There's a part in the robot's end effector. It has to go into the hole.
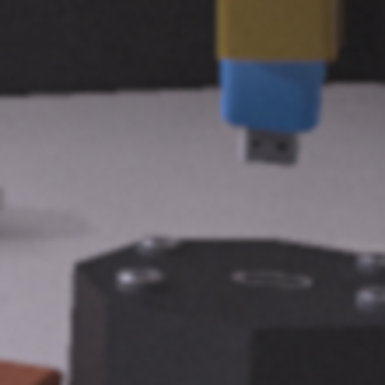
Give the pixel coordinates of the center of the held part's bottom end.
x=268, y=160
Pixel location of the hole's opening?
x=272, y=279
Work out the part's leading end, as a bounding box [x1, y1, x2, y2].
[240, 153, 297, 167]
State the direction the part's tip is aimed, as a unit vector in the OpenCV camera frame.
[0.00, 0.92, 0.40]
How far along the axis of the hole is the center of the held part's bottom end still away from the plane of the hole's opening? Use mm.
16.1 mm
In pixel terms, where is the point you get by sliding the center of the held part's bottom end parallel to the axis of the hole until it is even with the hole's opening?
x=263, y=273
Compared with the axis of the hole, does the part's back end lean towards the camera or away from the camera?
Towards
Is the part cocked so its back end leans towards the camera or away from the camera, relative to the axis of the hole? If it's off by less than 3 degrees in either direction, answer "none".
Towards
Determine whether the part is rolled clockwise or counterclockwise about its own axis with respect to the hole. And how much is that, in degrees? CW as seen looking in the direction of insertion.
Unclear from this view: somewhere between 15 degrees clockwise and 13 degrees counterclockwise. I'd look again from closer, or from another side.
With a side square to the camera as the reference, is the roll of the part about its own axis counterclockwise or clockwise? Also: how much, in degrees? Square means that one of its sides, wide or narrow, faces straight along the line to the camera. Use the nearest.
Hard to tell from this view: somewhere between 9 degrees clockwise and 20 degrees counterclockwise. I'd look again from closer, or from another side.
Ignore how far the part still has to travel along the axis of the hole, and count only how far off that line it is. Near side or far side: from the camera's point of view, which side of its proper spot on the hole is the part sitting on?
Far side
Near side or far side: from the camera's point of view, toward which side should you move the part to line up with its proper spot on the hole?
Near side
